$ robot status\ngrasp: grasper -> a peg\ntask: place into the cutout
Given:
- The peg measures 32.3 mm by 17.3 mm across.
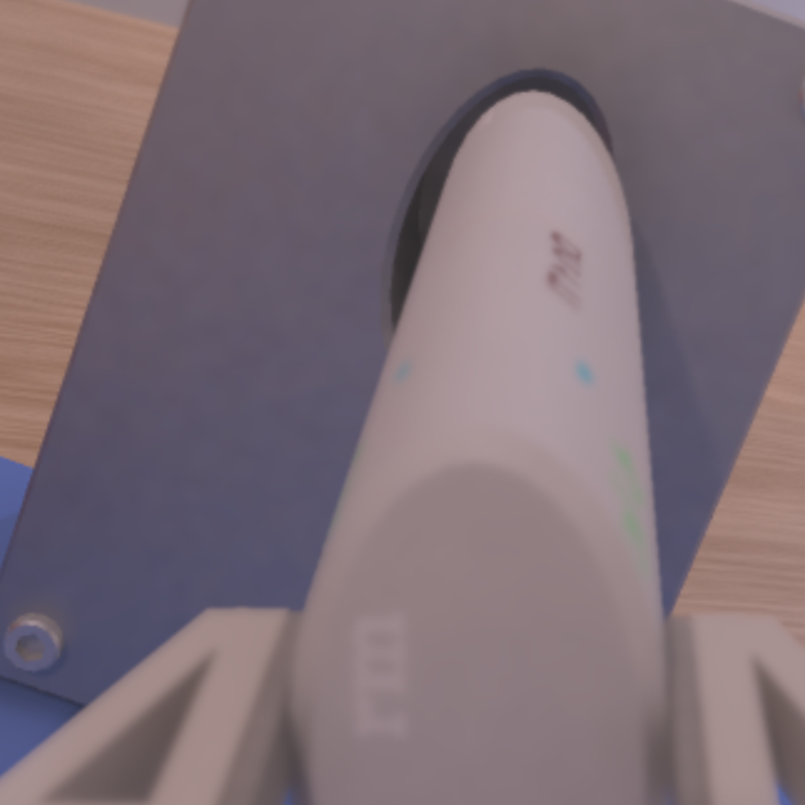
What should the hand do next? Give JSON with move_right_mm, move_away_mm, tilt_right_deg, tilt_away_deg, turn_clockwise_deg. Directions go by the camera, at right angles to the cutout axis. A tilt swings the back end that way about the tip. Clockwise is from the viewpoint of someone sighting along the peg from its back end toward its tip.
{"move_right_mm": -3.7, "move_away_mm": 1.1, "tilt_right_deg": 0, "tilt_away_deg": 0, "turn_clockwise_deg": 20}

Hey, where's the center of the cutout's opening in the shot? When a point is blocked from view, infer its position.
[496, 243]

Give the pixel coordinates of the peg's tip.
[533, 270]

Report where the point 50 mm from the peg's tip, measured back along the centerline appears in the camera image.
[507, 503]

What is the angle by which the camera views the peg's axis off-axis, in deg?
16 deg

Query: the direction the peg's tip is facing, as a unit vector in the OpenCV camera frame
[0.02, -0.22, 0.97]

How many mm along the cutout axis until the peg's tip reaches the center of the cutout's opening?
10.9 mm

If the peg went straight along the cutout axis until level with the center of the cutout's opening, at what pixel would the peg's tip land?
[537, 237]

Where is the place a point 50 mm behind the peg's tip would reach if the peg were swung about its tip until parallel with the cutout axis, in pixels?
[507, 503]
